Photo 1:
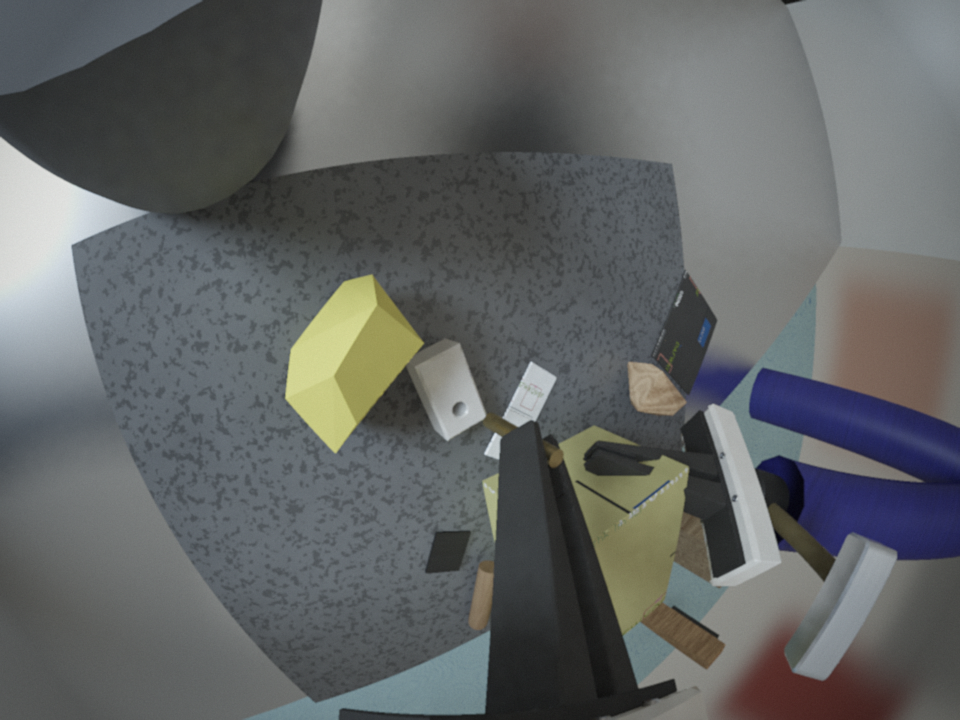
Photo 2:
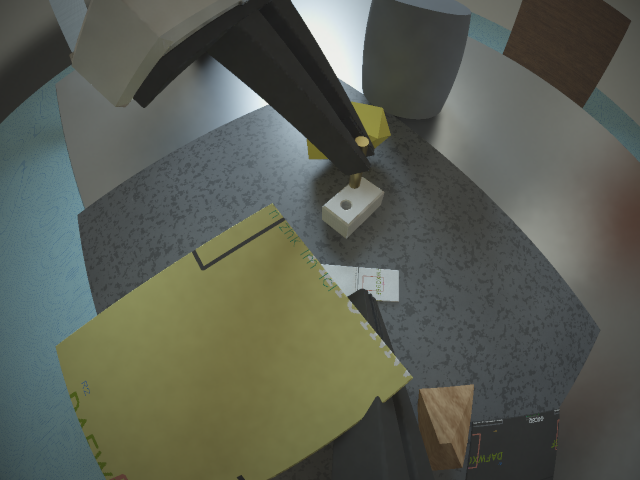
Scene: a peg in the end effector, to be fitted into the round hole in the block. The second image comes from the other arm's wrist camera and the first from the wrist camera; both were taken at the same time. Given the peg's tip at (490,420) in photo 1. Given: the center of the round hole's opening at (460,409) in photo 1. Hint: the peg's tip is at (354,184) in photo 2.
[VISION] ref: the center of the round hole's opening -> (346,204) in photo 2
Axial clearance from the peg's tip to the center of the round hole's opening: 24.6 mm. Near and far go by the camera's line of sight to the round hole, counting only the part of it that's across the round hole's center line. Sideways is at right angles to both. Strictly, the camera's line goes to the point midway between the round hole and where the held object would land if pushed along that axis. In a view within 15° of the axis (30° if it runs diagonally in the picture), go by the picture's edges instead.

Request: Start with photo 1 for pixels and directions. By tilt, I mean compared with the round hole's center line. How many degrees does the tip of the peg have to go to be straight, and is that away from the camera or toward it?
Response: 6°, away from the camera

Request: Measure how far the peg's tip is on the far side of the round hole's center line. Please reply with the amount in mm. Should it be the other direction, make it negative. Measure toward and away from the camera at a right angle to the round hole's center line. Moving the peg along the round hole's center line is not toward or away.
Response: 0.4

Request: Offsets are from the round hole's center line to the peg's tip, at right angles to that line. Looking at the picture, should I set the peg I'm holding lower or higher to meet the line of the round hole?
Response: lower

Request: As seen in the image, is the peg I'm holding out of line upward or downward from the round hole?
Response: upward
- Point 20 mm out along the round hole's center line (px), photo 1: (480,422)
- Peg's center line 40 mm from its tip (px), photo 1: (555,457)
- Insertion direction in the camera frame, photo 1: [-0.48, -0.18, 0.86]
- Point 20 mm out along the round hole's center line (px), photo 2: (348,187)
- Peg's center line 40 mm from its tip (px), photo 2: (361,142)
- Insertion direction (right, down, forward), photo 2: [0.00, 0.48, 0.88]
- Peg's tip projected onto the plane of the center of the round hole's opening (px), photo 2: (350,206)
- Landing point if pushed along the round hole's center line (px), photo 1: (464,404)

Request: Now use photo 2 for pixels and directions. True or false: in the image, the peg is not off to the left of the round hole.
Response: True

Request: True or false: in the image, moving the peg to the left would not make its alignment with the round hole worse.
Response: True
